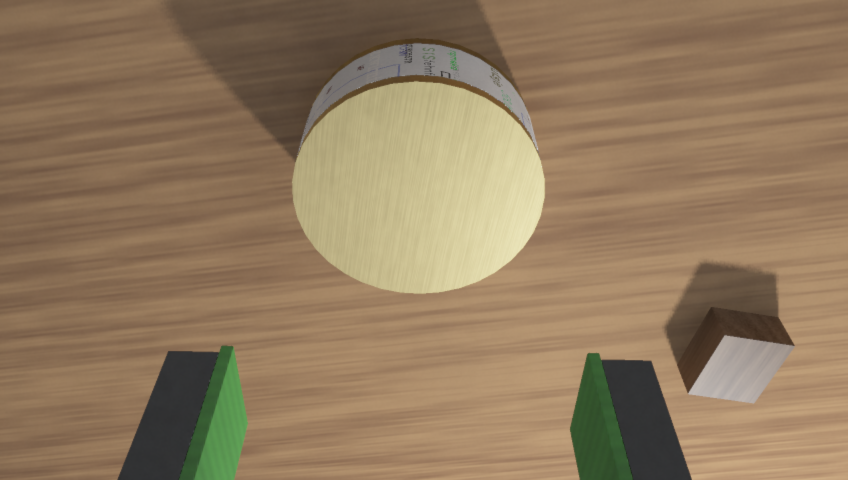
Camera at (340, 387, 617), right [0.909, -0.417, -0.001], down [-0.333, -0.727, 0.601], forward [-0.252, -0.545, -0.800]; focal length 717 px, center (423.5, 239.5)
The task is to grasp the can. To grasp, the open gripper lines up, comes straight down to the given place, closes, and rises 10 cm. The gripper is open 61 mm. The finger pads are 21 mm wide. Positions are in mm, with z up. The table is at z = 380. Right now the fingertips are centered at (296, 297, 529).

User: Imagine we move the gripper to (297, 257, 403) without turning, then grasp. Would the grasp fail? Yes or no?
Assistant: Yes
